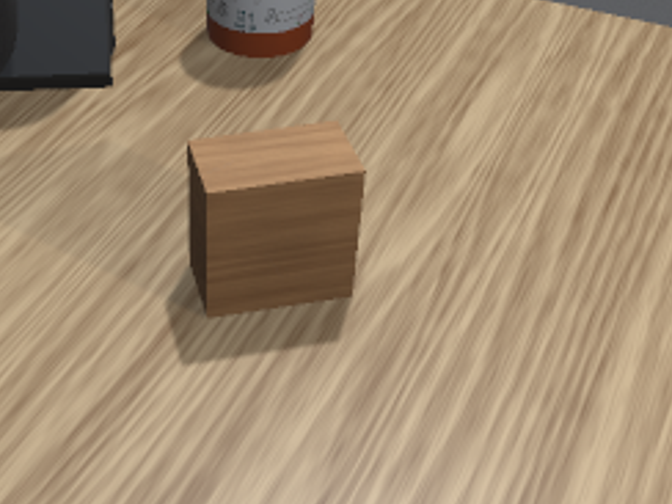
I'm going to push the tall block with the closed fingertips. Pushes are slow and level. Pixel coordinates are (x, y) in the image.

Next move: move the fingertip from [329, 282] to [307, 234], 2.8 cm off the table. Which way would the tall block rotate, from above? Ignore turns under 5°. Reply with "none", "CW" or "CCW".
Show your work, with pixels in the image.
In the image, it goes mostly up.
The center of mass is at [271, 220]. Projected to the push's height, it's at [271, 227].
The push's line passes right of the center of mass.
Pushing up, right of the center of mass, turns it counterclockwise.
Answer: CCW
